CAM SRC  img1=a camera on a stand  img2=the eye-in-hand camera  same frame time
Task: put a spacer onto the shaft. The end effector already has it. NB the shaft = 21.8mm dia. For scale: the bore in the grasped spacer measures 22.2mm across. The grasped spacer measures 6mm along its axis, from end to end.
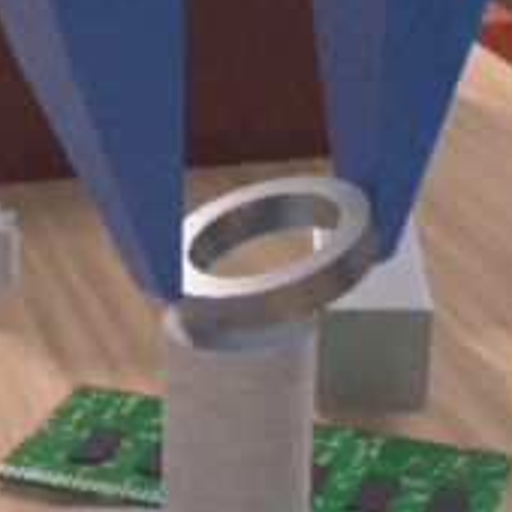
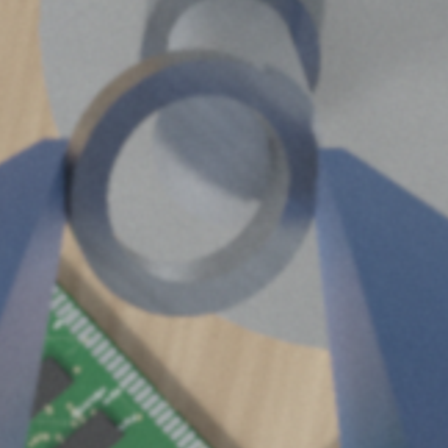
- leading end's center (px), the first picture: [274, 270]
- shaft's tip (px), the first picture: [238, 321]
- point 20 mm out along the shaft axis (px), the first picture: [241, 186]
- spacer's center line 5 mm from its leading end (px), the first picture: [264, 240]
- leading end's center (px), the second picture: [185, 172]
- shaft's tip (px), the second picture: [237, 144]
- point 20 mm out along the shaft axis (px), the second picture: [242, 199]
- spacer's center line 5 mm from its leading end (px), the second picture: [197, 186]
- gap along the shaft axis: 6 mm
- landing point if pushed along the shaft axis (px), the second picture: [186, 157]
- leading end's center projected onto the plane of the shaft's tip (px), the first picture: [273, 308]
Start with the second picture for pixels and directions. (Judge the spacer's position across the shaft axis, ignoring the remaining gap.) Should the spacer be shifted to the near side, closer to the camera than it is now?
Yes
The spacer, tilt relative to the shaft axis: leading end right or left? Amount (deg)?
left, 18.6°
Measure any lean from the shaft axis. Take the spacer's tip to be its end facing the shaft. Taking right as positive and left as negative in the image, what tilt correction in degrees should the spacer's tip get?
18.6°
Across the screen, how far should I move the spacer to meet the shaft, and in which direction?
7 mm to the right
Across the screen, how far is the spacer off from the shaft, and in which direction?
7 mm to the left
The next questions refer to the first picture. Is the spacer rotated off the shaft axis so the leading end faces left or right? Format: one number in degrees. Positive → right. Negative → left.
16.4
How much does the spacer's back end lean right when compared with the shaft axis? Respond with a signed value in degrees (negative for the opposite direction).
-16.4
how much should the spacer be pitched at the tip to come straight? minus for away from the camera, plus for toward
+8.8°
